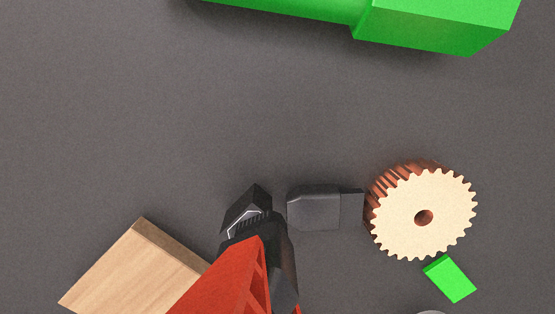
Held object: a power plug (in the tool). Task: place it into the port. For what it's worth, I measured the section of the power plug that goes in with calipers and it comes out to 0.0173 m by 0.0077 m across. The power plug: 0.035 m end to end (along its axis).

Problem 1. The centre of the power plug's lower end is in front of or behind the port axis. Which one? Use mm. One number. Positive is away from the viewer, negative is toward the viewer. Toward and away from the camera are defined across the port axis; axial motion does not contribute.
-12.9

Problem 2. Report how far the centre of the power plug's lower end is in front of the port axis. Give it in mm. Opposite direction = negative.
12.9

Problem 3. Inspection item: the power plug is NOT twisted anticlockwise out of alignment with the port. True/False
True

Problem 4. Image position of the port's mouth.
(245, 226)

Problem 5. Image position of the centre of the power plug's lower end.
(259, 224)

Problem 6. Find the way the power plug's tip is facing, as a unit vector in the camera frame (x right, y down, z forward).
[-0.03, -0.32, 0.95]

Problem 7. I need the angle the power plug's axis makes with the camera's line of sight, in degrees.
34°

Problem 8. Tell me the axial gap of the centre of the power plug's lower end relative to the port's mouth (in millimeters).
16.0 mm

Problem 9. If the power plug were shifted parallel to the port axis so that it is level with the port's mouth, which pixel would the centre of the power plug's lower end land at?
(260, 200)
